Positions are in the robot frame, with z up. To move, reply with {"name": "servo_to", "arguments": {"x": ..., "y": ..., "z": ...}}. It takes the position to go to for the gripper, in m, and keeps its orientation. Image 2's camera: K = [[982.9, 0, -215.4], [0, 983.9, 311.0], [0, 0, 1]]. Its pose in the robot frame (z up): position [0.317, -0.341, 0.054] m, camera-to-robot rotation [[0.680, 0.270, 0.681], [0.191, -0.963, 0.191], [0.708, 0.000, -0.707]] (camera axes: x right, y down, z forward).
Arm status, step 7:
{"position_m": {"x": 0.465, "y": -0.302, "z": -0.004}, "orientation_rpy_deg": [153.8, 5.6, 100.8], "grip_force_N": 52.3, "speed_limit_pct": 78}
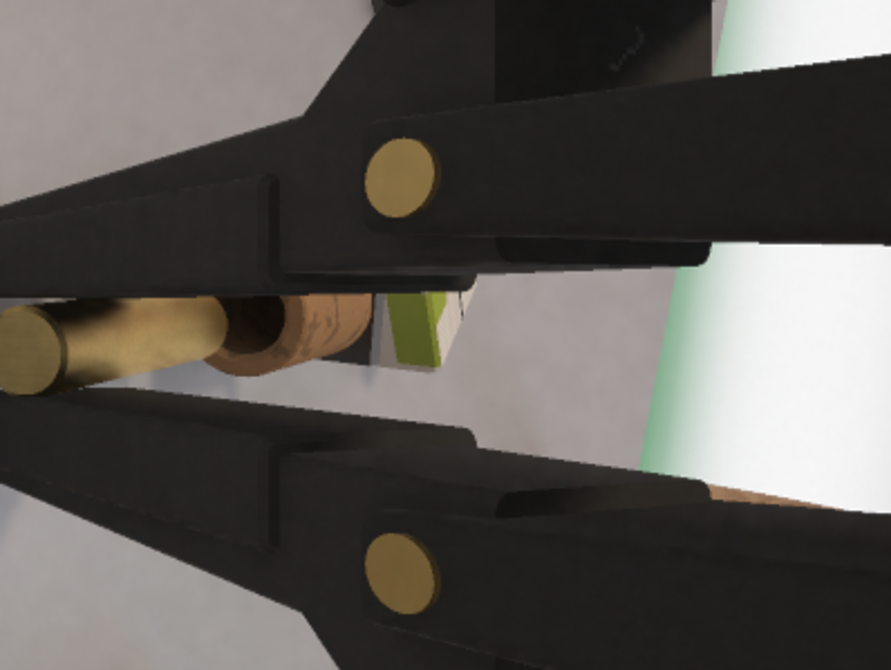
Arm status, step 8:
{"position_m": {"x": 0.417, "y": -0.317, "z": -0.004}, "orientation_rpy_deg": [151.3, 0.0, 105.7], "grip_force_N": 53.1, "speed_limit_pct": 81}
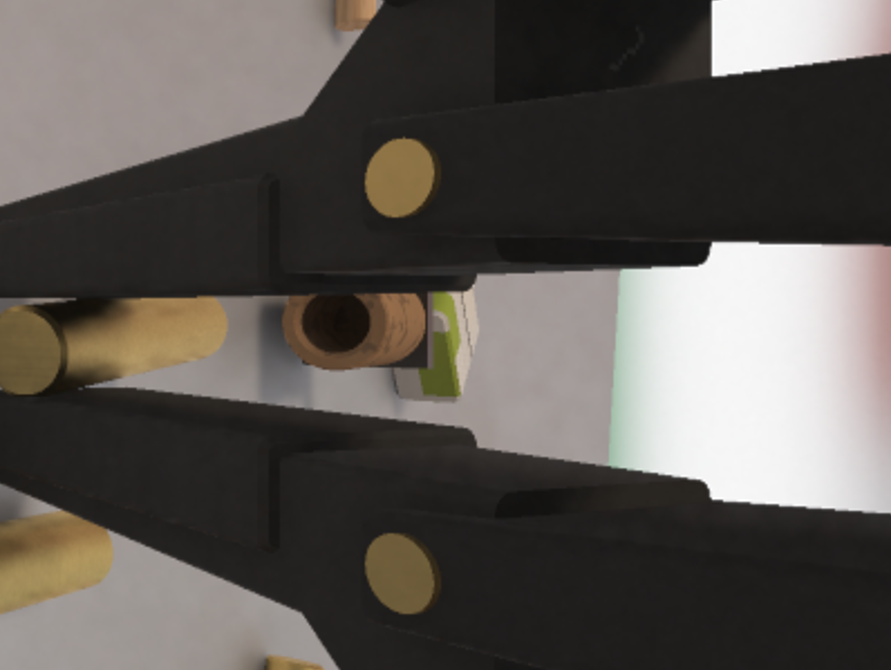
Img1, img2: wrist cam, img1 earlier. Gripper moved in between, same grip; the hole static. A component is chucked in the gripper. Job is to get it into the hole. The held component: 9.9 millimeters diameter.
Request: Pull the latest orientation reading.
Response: [151.3, 0.0, 105.7]
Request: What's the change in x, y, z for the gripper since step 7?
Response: {"x": -0.048, "y": -0.015, "z": 0.000}
